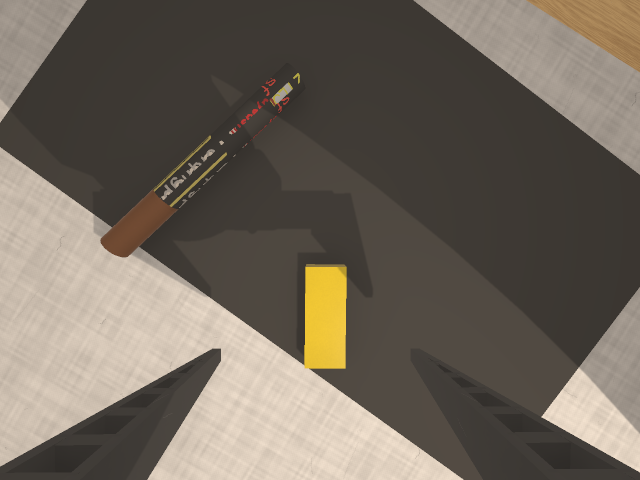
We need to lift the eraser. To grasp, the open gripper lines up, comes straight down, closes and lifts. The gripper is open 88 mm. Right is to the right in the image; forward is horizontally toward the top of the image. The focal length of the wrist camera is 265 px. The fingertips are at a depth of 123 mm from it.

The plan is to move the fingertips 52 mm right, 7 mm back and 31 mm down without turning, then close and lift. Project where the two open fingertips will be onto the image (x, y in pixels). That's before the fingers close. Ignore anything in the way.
(330, 341) and (480, 341)

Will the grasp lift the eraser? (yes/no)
no
